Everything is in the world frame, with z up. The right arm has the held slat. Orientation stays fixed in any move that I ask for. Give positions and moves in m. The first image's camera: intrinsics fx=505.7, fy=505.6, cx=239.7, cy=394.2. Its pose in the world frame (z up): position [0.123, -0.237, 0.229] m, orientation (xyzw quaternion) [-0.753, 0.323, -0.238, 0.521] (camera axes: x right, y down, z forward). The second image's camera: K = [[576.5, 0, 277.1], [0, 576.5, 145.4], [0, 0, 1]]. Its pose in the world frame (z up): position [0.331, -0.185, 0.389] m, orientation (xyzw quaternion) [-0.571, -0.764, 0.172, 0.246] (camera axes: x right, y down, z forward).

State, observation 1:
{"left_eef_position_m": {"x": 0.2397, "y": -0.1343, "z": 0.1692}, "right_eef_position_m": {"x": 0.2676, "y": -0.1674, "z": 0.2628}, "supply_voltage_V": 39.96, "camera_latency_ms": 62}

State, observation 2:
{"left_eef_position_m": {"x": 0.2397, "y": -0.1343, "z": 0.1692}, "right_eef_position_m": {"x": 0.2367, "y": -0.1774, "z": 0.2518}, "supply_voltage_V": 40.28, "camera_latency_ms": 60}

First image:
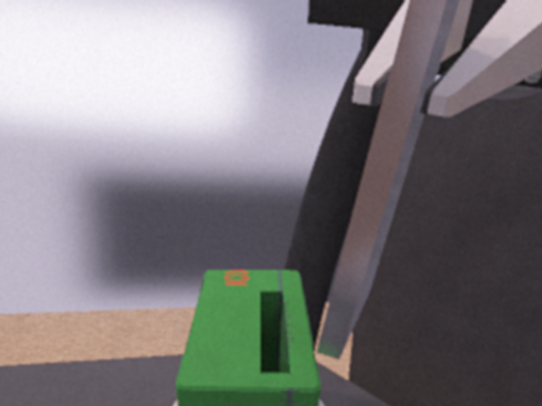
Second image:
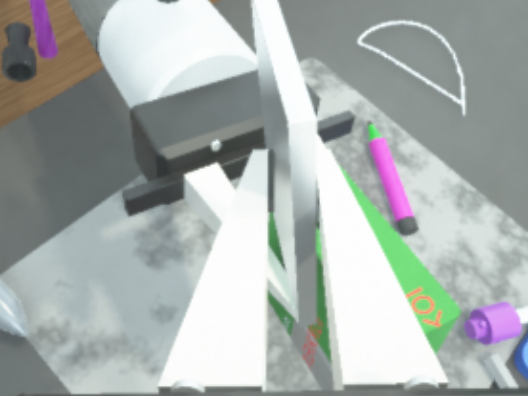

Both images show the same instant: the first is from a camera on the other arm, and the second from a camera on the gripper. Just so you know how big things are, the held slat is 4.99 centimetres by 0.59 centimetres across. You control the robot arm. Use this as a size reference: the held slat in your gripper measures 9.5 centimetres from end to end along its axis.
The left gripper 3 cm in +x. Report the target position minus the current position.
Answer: {"x": 0.0300, "y": 0.0000, "z": 0.0000}

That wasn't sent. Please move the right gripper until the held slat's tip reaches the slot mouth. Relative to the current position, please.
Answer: {"x": -0.0145, "y": 0.0141, "z": -0.0022}
